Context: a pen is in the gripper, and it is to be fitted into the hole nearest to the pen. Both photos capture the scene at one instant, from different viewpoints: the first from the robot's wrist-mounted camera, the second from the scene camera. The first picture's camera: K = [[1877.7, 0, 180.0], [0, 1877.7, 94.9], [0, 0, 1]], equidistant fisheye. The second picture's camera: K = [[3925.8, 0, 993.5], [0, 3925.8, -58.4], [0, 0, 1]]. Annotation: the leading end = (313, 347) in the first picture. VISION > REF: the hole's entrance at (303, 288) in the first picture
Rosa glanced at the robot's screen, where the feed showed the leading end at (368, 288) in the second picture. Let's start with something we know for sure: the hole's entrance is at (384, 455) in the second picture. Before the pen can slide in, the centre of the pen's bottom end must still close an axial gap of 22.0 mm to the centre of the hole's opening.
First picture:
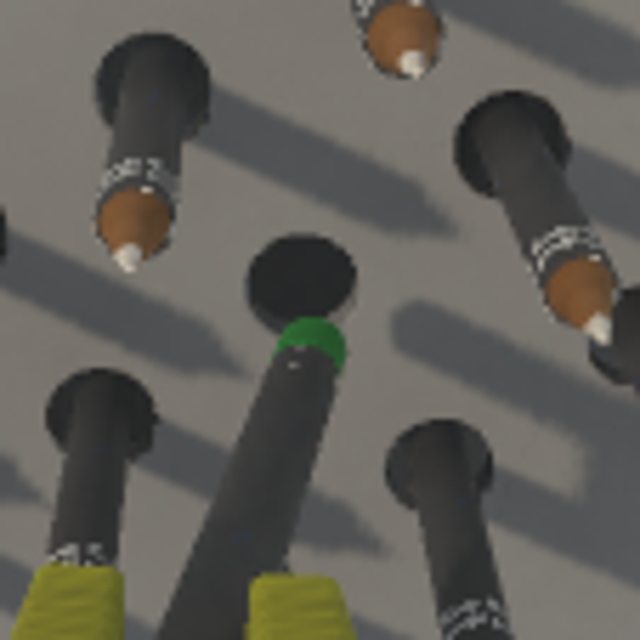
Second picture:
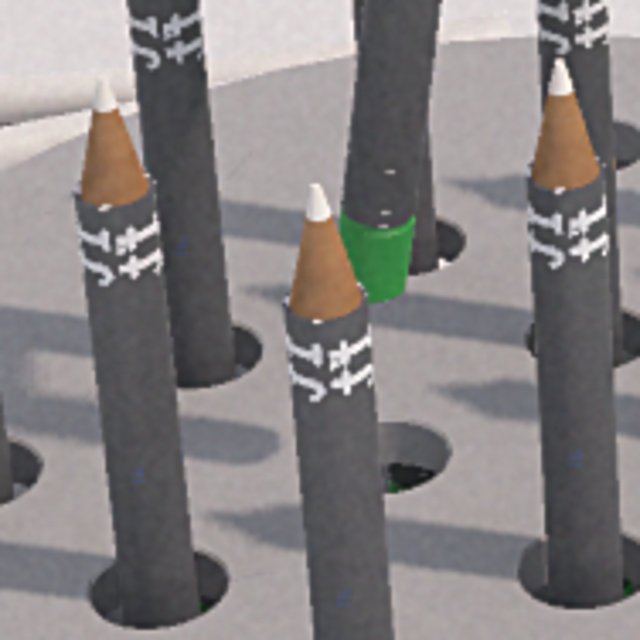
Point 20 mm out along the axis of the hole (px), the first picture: (309, 353)
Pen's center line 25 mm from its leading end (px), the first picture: (283, 430)
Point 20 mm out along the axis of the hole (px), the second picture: (371, 296)
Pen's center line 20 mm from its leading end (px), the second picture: (388, 125)
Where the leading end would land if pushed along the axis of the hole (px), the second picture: (382, 464)
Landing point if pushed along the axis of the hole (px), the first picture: (306, 276)

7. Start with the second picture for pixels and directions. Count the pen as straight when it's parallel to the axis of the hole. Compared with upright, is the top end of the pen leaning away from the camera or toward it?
toward

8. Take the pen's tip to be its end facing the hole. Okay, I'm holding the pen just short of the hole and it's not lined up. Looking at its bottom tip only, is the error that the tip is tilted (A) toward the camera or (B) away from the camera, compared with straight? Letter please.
B

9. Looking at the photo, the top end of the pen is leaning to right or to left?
right

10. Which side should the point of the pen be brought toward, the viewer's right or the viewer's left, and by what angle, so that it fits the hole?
The viewer's right, 9°

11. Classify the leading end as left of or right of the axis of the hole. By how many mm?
0.2 mm left

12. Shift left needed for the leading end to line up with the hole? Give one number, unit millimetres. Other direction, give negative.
-0.2

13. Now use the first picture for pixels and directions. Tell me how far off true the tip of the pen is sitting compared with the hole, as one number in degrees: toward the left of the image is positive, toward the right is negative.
-8°

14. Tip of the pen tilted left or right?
Right
